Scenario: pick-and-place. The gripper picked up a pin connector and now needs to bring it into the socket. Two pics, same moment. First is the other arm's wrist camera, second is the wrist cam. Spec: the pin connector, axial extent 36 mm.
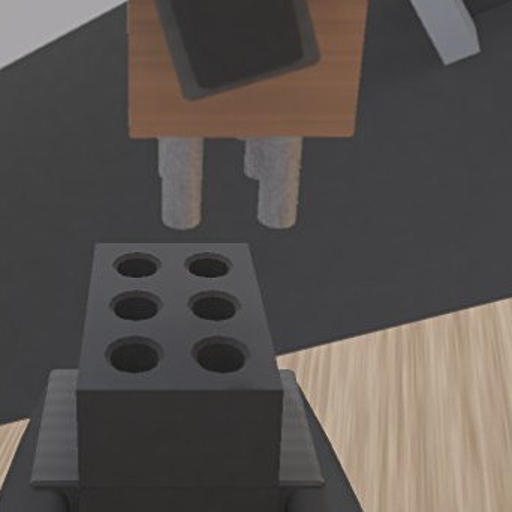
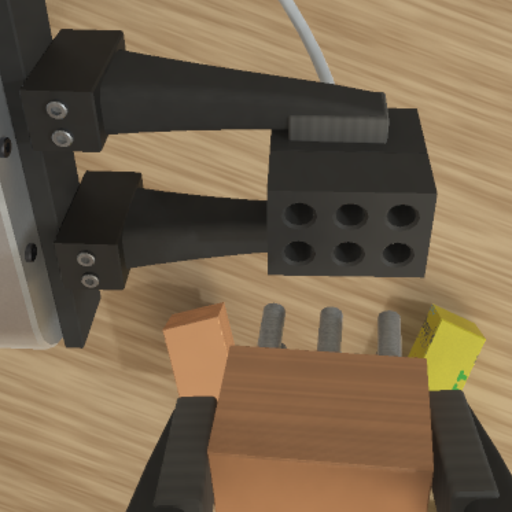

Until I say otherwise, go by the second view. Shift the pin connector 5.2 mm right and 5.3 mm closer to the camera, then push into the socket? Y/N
No. Swing the pin connector's tail end 5° right, pivoting on its leading end. Then make that move, and guide it straight in.
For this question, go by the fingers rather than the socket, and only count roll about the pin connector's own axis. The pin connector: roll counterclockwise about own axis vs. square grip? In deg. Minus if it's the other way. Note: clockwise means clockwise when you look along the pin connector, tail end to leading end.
0
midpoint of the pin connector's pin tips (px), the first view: (218, 172)
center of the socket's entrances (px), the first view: (175, 305)
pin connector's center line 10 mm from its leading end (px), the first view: (221, 106)
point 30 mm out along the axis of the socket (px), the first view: (176, 120)
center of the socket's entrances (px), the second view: (349, 236)
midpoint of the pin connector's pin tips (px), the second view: (331, 333)
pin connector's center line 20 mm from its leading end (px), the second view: (324, 418)
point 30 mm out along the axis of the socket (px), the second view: (356, 338)
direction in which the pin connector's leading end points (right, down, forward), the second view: [0.09, -0.54, 0.84]
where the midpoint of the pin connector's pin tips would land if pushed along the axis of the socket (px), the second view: (328, 253)
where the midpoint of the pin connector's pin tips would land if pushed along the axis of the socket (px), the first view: (214, 323)
